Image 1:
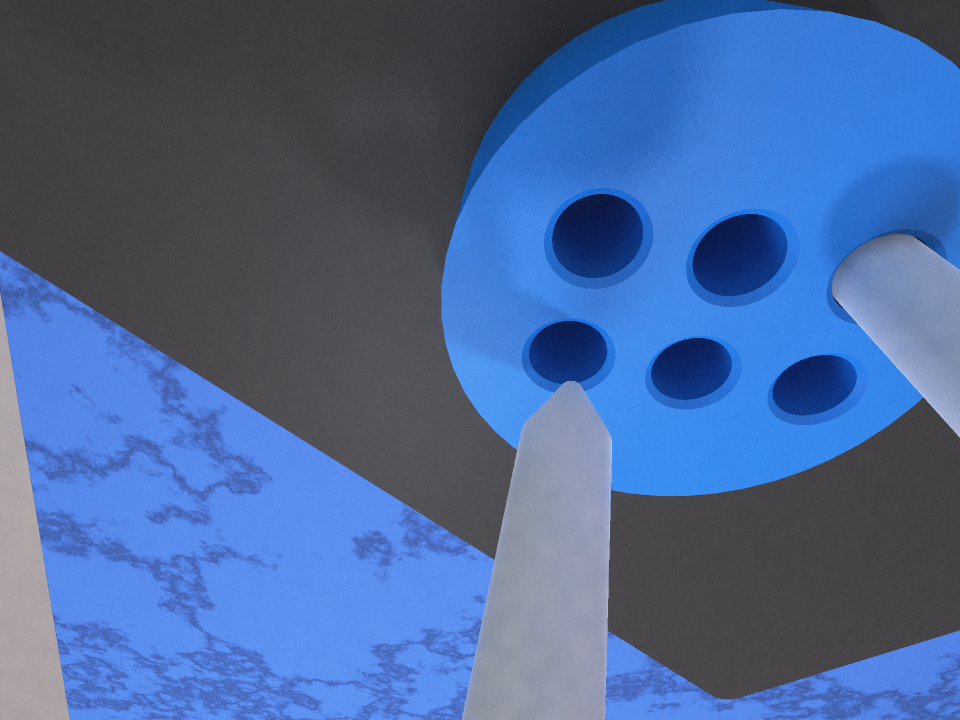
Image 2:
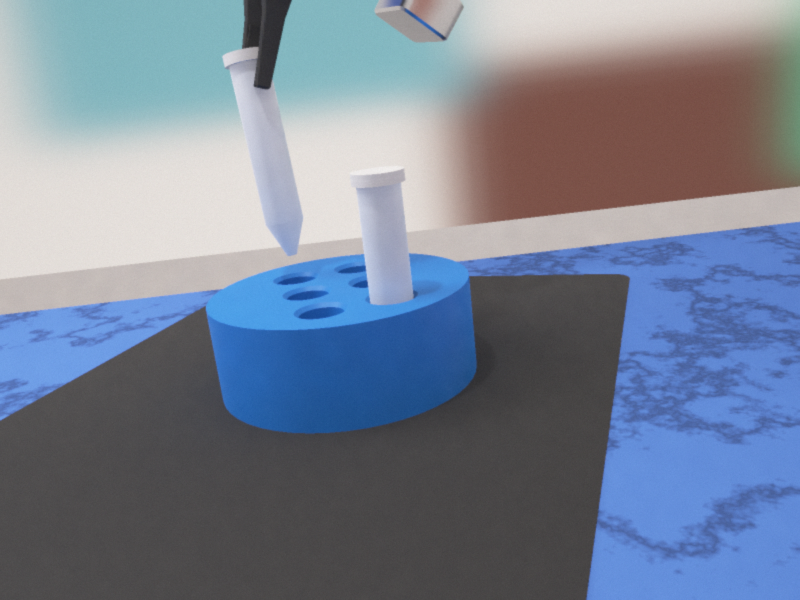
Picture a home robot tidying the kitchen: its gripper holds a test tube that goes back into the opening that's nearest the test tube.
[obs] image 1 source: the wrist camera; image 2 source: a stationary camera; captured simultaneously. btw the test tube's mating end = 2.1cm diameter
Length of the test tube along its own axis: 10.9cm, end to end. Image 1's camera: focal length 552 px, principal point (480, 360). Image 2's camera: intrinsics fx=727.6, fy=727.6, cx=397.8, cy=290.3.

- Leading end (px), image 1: (571, 388)
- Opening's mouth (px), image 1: (568, 358)
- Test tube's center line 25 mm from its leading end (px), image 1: (563, 461)
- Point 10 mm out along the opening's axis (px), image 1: (570, 380)
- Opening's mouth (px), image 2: (295, 278)
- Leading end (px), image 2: (292, 254)
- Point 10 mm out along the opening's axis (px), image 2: (293, 260)
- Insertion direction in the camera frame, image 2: [0.11, 0.96, 0.27]
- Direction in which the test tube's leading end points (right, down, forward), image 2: [0.20, 0.97, 0.17]
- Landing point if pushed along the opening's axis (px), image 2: (295, 278)
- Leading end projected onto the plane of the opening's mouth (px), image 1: (568, 358)
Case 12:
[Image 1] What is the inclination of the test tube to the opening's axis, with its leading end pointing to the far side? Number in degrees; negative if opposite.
-1
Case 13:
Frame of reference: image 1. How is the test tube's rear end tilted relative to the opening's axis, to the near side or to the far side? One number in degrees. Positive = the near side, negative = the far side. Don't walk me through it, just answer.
-1
